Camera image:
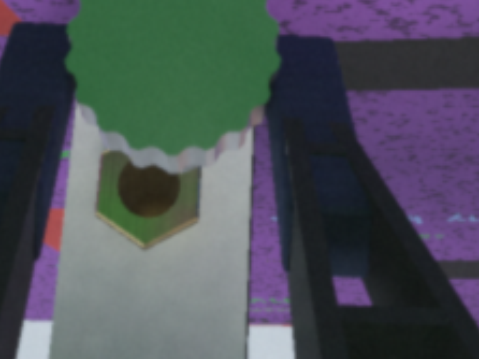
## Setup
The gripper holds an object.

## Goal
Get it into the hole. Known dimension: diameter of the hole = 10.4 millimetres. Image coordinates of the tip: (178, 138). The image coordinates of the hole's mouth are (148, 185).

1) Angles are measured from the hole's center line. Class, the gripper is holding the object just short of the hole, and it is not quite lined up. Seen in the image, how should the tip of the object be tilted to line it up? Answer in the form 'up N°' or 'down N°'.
down 4°

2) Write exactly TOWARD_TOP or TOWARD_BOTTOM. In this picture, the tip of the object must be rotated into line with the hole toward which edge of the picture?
TOWARD_BOTTOM

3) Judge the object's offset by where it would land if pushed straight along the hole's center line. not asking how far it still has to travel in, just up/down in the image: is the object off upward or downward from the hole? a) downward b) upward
a

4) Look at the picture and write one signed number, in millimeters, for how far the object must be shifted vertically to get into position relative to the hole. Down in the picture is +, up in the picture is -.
-0.9 mm

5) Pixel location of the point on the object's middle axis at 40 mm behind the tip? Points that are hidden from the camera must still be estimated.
(174, 66)

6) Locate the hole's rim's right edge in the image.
(180, 185)

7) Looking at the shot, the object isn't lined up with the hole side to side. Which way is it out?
Right

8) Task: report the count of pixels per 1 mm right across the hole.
6.0

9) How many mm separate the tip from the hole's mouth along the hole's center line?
Unclear when looking along the axis: about 12 to 35 mm. A look from the side would settle it.

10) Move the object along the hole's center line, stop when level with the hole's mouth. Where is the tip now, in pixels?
(182, 190)
